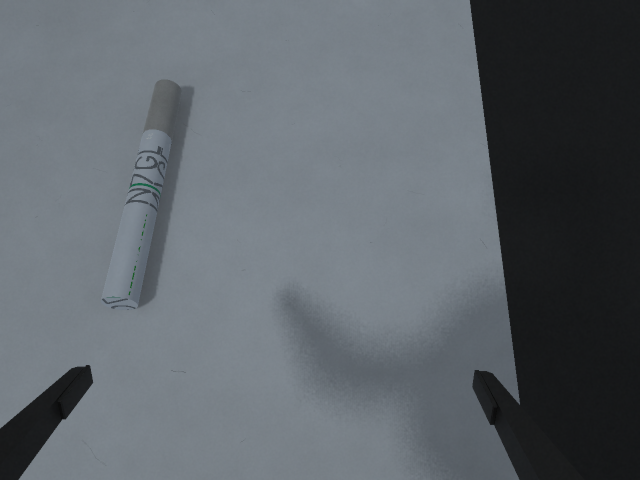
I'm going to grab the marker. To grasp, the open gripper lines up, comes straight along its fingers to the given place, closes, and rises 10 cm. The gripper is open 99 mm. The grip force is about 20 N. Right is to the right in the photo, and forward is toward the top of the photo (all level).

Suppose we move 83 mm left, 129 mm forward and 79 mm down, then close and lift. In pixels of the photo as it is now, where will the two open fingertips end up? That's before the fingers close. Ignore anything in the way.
(59, 171) and (240, 173)

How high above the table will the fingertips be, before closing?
6 mm

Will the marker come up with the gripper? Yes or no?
Yes

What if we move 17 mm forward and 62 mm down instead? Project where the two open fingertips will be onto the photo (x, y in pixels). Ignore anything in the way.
(169, 369) and (420, 372)

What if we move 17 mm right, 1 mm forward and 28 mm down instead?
(183, 394) and (499, 398)

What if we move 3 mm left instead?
(79, 373) and (460, 378)

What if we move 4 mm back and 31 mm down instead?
(131, 410) and (446, 414)
